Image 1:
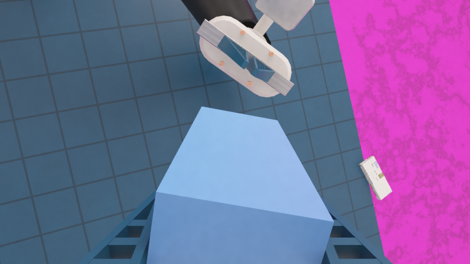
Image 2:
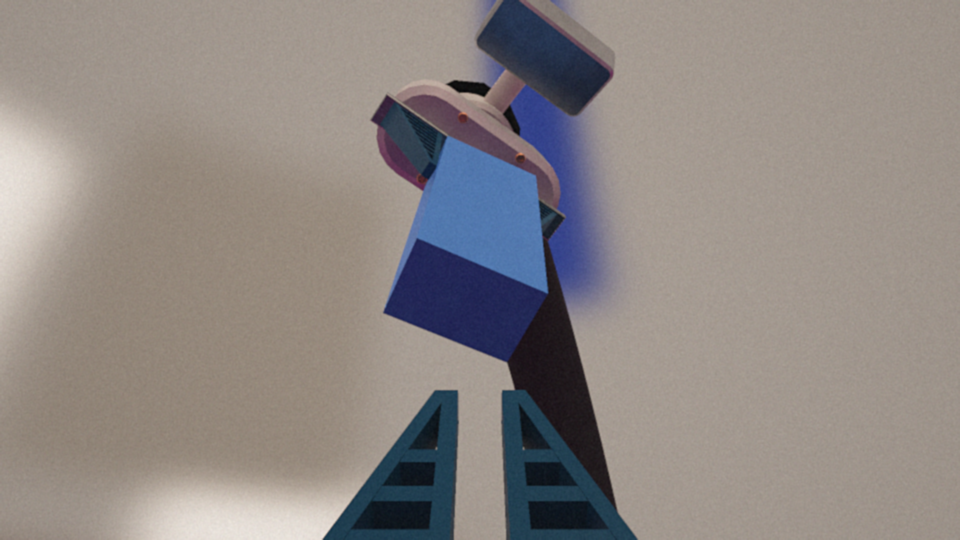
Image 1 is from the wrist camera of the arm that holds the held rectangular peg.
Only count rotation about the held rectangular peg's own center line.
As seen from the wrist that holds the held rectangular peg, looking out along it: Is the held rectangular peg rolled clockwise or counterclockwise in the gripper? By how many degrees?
clockwise, 11 deg

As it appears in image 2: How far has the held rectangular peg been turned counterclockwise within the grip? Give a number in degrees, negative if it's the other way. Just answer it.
11

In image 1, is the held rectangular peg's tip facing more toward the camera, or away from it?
away
